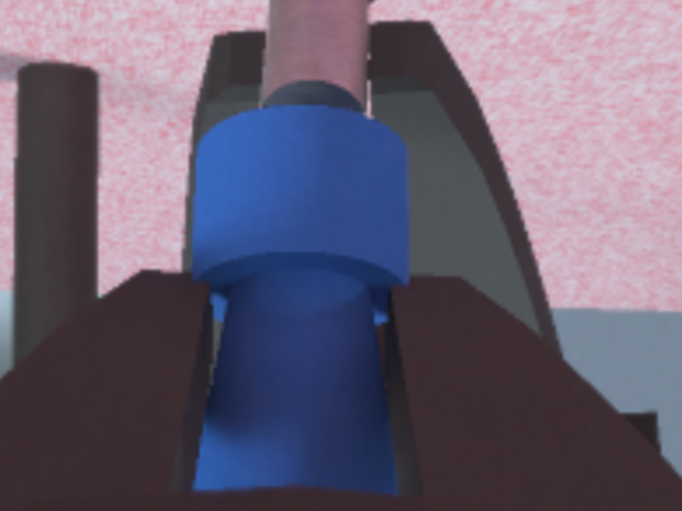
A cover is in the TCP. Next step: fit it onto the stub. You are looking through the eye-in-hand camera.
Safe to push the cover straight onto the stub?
Not yet. Tilt the cover's tail end 2 deg left and 18 deg to the near side, pivoting on its leading end. Shift the cover 0.8 mm right and 1.7 mm to the far side. Then guide it straight on.
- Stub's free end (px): x=312, y=121
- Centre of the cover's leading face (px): x=302, y=155
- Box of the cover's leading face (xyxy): [197, 102, 407, 202]
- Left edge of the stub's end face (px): x=258, y=117
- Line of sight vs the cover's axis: 62 deg
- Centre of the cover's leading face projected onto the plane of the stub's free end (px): x=305, y=109
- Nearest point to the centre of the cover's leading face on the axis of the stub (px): x=309, y=167
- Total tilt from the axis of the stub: 19 deg
